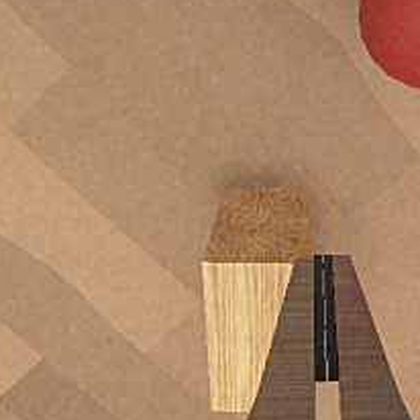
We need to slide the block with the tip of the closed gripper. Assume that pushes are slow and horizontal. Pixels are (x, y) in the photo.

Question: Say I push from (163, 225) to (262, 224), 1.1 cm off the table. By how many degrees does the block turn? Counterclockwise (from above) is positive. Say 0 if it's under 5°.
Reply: -37
